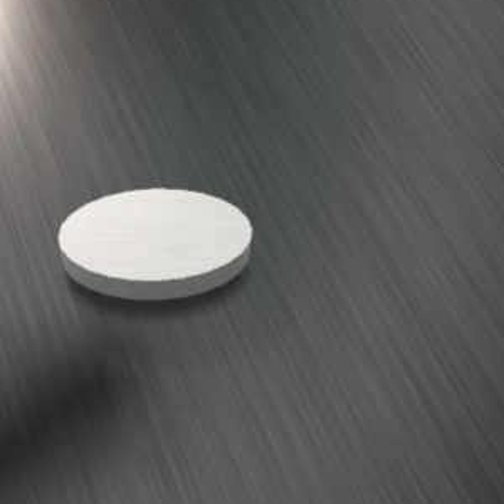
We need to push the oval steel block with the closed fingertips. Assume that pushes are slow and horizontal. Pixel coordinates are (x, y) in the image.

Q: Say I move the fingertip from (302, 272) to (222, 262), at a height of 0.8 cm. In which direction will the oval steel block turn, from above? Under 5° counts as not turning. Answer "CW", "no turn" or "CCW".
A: no turn
